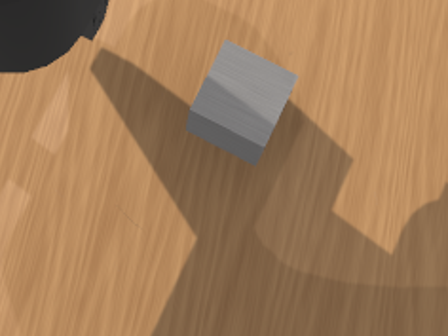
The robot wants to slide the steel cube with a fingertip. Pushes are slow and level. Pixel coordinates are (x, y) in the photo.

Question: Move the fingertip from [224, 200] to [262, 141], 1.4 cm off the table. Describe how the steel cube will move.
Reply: It slides, and turns counterclockwise by about 20° (seen from above).
